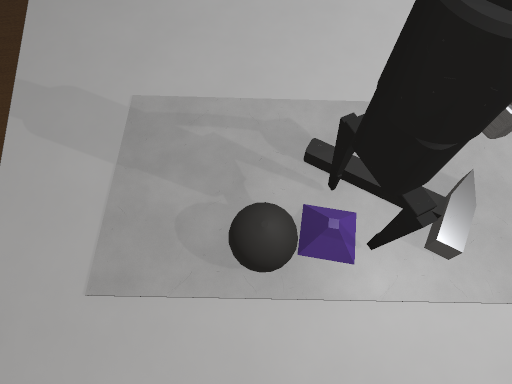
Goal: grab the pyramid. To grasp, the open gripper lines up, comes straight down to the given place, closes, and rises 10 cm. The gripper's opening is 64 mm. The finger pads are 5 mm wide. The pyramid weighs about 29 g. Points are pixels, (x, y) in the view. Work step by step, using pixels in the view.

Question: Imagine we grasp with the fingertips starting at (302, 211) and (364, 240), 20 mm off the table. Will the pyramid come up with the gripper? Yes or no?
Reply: Way in: clear.
The fingers overlap it by 6 mm from their tips.
They meet a corner or a slope.
That's too steep for friction to hold.
Answer: No
